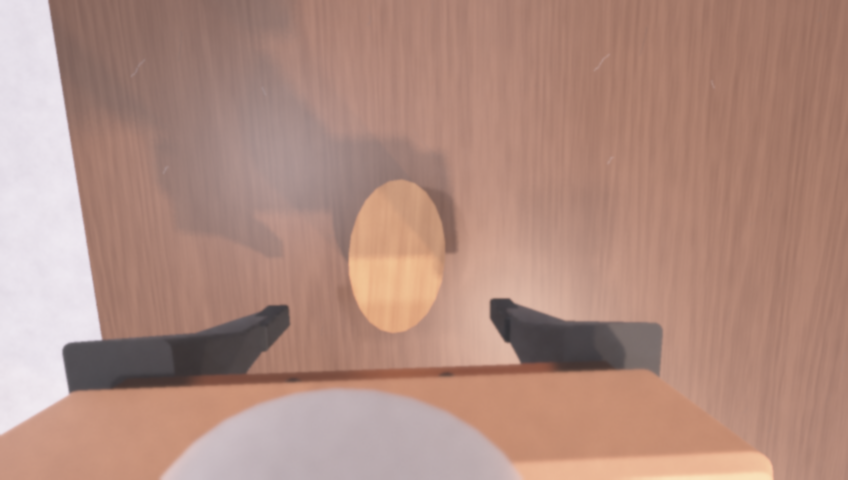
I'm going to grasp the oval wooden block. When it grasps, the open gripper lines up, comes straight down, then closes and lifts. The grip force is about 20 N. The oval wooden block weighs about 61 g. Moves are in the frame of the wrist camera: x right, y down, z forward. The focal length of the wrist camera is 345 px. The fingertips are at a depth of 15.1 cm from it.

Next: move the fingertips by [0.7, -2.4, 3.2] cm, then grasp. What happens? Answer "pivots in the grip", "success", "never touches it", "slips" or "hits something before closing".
success

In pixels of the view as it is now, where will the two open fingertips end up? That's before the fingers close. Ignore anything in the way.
[326, 256] and [490, 252]

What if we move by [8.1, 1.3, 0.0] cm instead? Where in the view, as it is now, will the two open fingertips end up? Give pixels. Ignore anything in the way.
[475, 345] and [671, 338]

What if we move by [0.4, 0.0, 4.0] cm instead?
[324, 299] and [482, 294]
